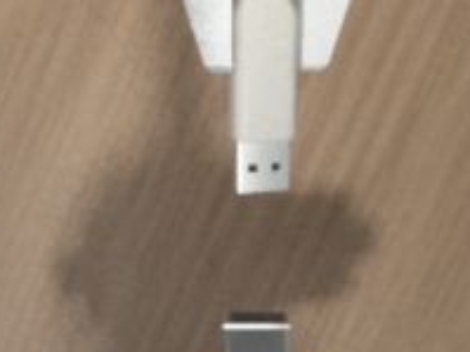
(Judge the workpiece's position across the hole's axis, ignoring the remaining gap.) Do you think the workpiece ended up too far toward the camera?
No
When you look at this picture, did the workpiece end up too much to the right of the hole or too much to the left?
right
